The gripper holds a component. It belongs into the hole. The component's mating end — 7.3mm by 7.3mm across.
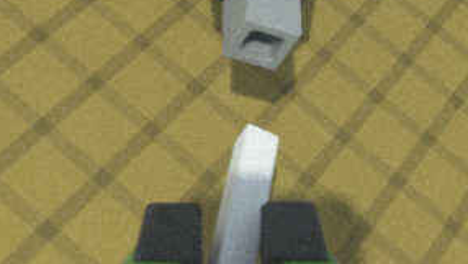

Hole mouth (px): [261, 46]
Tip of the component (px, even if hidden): [256, 139]
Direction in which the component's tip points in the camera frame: [0.17, -0.72, 0.67]
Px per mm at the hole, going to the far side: 3.0
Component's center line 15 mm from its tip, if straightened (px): [257, 201]
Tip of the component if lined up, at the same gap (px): [262, 134]
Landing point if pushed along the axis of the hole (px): [256, 51]

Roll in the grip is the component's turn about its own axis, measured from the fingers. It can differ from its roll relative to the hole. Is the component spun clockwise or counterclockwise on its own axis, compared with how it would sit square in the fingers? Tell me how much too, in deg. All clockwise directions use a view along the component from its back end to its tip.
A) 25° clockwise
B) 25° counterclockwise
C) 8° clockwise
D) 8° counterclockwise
A

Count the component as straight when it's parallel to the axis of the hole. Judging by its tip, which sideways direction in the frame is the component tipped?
Right

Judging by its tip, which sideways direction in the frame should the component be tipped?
Left

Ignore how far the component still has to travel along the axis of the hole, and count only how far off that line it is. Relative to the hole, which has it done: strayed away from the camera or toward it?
away

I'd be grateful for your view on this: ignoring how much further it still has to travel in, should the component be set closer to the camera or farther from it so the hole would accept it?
closer

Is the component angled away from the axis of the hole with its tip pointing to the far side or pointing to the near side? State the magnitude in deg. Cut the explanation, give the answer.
9° to the far side

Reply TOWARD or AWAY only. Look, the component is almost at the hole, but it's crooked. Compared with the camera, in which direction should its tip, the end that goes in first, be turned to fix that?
TOWARD
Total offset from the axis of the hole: 1.9 mm
